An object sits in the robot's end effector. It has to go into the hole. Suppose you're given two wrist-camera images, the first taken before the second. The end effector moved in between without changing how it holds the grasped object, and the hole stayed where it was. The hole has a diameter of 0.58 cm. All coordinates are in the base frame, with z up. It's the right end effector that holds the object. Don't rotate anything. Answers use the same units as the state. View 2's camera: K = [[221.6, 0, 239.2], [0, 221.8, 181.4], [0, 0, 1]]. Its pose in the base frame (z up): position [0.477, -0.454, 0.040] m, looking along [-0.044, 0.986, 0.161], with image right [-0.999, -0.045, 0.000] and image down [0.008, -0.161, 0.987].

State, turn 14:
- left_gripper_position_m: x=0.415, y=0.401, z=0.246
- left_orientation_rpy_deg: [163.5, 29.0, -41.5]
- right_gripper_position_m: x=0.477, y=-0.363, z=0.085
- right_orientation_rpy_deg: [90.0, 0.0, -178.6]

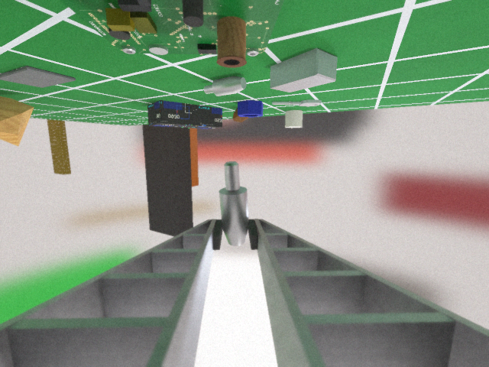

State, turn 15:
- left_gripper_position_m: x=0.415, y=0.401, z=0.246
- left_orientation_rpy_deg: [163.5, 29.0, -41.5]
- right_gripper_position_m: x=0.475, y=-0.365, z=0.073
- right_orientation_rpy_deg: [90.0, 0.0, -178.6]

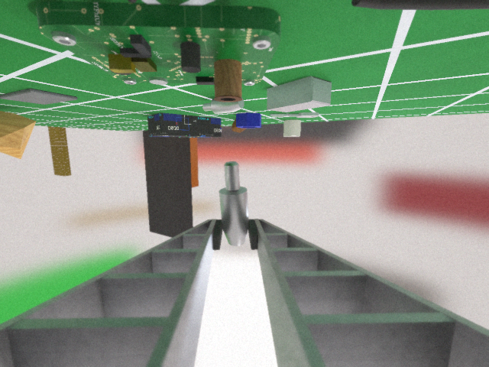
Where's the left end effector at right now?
x=0.415, y=0.401, z=0.246

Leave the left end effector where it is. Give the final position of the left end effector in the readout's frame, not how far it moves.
x=0.415, y=0.401, z=0.246
